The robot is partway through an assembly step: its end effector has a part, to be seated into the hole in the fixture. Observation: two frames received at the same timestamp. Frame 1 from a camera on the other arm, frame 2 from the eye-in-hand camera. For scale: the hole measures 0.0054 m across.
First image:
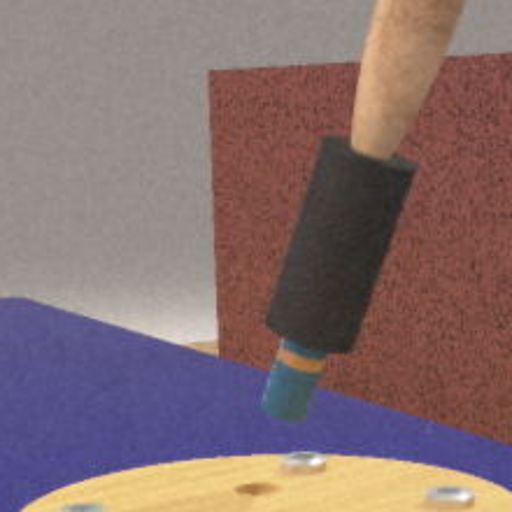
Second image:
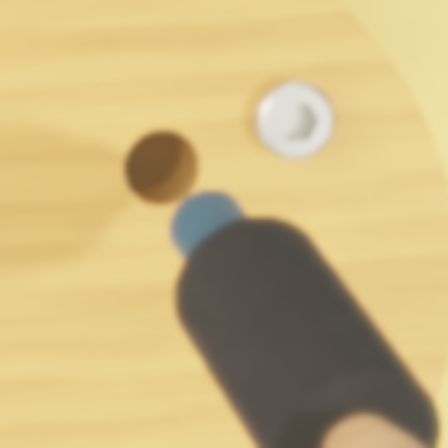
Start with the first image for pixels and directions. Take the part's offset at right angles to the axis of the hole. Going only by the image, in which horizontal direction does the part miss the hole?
Rightward
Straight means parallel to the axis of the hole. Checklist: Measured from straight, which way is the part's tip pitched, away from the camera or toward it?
The tip is pitched 9° away from the camera.
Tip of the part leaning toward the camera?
No
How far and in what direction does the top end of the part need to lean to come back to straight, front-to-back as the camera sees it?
9° away from the camera
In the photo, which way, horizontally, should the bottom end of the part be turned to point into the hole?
Right
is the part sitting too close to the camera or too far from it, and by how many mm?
too close to the camera, 1.0 mm
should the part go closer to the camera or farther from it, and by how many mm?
farther from the camera, 1.0 mm
